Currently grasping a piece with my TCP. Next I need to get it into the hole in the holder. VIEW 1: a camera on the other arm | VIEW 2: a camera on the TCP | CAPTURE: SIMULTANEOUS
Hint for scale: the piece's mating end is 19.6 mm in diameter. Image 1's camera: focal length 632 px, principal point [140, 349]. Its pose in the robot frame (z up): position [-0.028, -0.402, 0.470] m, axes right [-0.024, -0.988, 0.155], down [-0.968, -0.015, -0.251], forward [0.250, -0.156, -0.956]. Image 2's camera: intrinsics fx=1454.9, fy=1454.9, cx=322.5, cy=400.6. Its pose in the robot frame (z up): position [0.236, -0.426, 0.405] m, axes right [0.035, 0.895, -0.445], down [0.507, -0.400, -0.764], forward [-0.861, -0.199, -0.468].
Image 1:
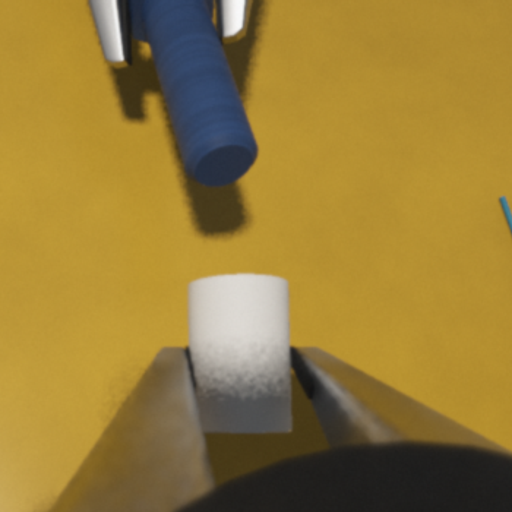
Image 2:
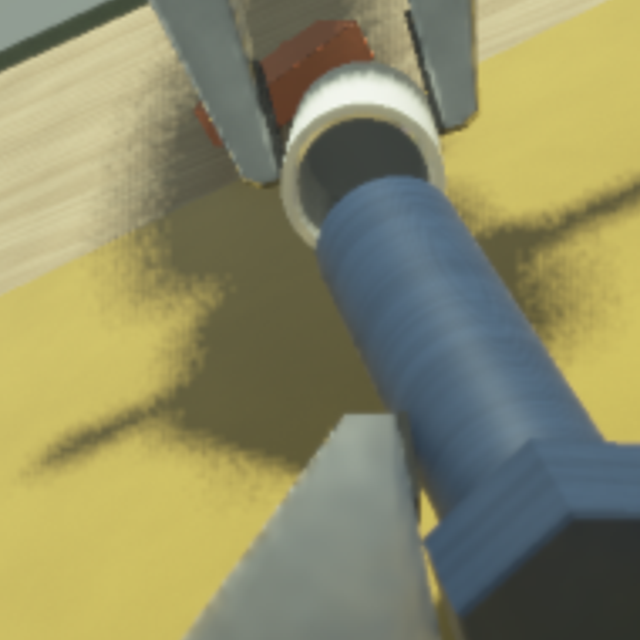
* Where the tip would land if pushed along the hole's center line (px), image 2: [382, 178]
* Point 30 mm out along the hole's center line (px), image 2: [360, 240]
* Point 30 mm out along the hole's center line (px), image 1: [235, 171]
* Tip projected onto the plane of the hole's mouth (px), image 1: [225, 285]
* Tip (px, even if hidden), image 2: [383, 235]
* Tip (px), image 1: [223, 166]
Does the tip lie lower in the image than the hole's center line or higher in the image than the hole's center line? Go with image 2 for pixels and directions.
Higher
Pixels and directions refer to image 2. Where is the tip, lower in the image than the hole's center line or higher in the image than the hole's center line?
Higher
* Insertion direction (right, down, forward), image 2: [0.03, -0.38, 0.92]
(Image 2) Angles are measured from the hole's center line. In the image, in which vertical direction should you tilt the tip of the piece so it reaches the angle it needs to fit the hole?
Down
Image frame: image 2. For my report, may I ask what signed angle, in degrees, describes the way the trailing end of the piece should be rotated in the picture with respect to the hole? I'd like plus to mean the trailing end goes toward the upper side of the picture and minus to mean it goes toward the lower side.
+15°
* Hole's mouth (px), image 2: [363, 185]
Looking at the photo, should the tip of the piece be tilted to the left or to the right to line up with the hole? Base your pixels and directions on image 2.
To the right.
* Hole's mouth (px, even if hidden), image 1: [237, 285]
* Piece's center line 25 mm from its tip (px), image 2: [442, 340]
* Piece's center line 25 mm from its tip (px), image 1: [201, 97]
